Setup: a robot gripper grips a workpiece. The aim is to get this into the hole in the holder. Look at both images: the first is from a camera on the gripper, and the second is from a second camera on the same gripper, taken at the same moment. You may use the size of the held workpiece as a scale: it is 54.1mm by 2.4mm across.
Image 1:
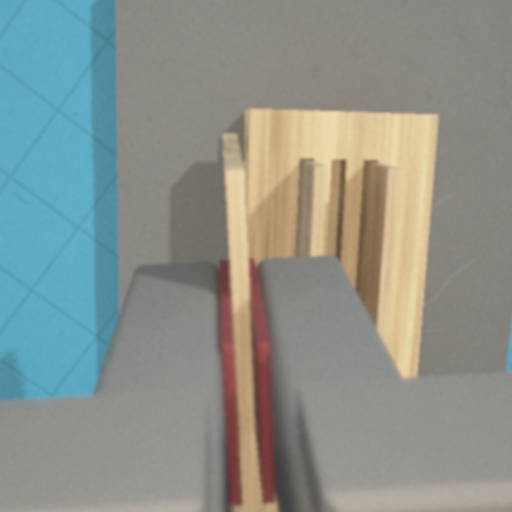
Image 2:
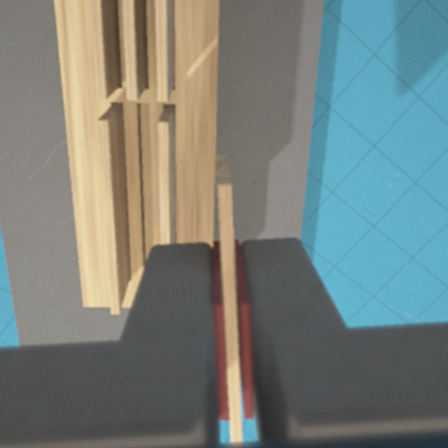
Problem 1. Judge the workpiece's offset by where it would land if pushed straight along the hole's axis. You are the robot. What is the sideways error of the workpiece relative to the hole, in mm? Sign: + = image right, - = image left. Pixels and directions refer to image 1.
-23.0 mm

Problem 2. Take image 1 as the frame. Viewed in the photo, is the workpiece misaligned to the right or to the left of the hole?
Left

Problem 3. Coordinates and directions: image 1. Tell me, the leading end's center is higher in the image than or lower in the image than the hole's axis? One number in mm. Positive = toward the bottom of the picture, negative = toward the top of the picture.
-6.6

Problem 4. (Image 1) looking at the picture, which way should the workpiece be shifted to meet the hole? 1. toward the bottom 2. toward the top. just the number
1

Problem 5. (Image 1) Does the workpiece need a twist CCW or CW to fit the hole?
It needs a 4° twist CW.

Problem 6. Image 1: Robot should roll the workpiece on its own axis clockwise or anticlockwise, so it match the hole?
clockwise

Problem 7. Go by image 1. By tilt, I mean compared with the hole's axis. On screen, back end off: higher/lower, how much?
Lower, 7°

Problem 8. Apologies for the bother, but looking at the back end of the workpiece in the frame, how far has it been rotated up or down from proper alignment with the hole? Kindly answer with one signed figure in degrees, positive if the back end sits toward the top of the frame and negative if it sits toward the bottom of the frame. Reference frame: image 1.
-7°
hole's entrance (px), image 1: [332, 281]
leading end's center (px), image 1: [236, 281]
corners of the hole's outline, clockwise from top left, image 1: [331, 158], [346, 159], [333, 394], [318, 394]
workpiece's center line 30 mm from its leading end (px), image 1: [242, 345]
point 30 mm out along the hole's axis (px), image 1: [356, 313]
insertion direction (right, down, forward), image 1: [-0.05, -0.23, 0.97]
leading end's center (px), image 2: [225, 262]
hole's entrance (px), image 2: [146, 198]
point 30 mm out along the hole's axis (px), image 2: [133, 237]
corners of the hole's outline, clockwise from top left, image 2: [136, 102], [149, 103], [154, 280], [143, 280]
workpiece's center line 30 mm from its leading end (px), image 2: [229, 310]
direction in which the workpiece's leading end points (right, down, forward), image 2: [-0.05, -0.34, 0.94]
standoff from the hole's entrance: 30.8 mm
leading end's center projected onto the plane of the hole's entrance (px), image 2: [223, 218]
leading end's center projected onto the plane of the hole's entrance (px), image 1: [232, 253]

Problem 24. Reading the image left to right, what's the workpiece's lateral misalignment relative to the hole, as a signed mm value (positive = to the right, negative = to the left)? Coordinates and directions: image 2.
+23.7 mm

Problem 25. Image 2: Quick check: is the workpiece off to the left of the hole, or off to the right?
It's off to the right.
